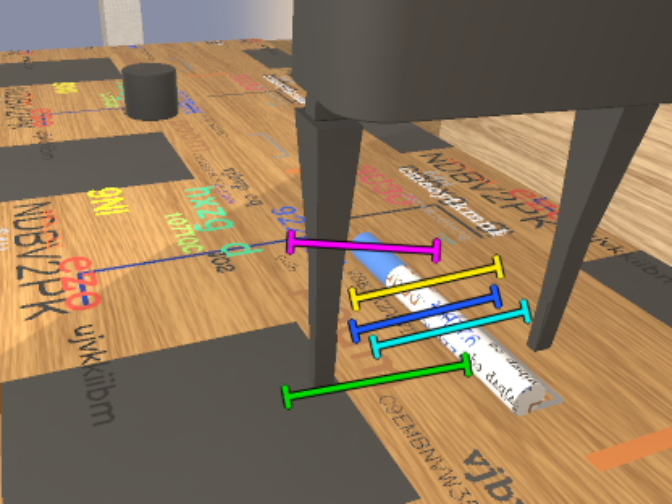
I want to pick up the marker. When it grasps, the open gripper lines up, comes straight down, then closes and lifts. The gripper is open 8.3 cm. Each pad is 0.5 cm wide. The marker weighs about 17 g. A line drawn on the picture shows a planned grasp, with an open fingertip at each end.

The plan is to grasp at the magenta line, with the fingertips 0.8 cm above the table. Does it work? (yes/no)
no
